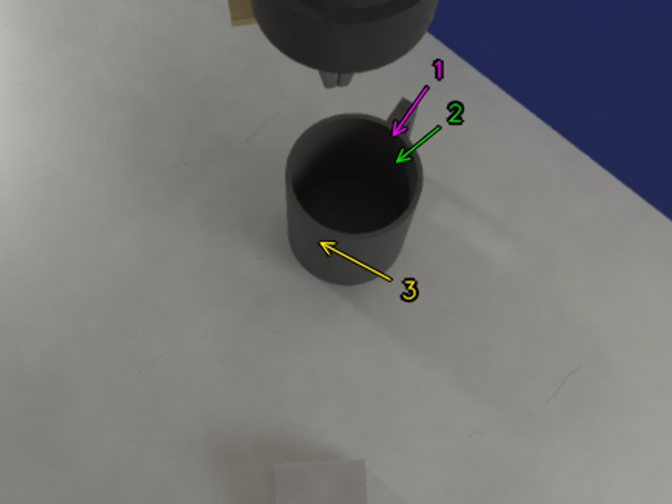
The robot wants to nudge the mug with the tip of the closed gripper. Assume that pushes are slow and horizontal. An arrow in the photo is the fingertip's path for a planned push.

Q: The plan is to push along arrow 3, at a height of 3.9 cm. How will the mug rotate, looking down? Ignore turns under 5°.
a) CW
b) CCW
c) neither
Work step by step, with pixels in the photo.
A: The push goes from (390, 279) to (321, 242).
In the photo, it goes mostly left.
The center of mass is at (354, 201).
The push's line passes below the center of mass.
Pushing left, below the center of mass, turns it clockwise.
Answer: a
